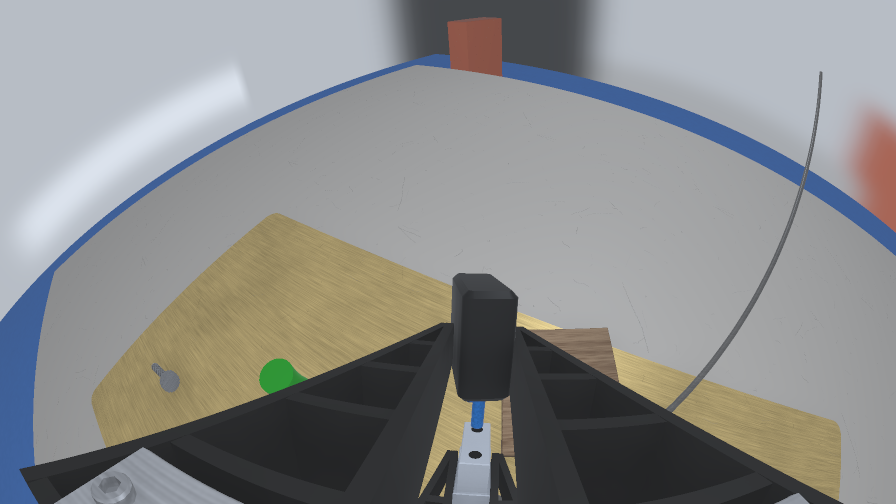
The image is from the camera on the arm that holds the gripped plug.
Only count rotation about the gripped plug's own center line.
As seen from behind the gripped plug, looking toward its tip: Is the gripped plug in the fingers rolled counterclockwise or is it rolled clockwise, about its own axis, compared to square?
counterclockwise
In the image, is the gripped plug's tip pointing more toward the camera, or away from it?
away
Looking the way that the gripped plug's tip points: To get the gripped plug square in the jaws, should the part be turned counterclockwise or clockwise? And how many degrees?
10.4° clockwise
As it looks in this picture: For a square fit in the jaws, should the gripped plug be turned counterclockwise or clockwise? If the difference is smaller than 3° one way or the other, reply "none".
clockwise
